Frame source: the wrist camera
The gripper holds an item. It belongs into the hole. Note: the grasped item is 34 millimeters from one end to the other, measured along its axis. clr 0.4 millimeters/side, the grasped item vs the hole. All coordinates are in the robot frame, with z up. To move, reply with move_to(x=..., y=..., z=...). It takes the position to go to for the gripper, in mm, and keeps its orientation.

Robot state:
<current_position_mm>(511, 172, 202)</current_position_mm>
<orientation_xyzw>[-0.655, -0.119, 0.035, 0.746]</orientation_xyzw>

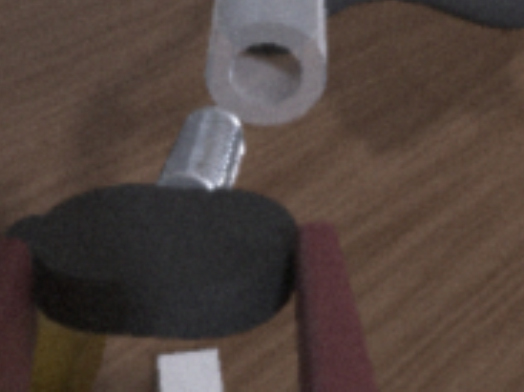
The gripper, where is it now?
(511, 172, 202)

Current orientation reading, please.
[-0.655, -0.119, 0.035, 0.746]

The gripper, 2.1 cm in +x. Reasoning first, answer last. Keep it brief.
Now at (511, 172, 202)
Move by (21, 0, 0)
x: 511 + 21 = 532
y: 172 + 0 = 172
z: 202 + 0 = 202
=> move_to(x=532, y=172, z=202)
